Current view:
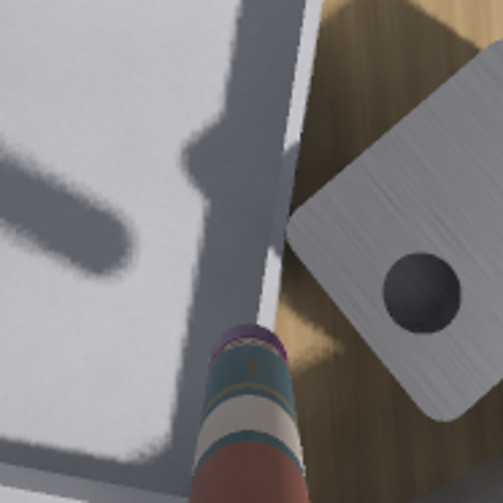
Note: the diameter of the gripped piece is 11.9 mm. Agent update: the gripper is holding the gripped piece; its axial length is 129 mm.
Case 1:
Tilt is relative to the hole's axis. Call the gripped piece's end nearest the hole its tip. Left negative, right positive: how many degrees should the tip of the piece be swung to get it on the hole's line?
3°
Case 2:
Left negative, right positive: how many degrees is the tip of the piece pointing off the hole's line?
-3°
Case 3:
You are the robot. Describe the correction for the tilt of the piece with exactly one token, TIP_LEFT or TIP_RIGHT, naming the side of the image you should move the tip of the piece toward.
TIP_RIGHT
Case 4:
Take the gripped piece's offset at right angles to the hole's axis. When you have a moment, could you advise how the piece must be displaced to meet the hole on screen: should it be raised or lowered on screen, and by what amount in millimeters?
Raised, 10 mm
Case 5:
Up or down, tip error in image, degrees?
Up 4°
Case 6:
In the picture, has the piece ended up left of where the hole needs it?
Yes
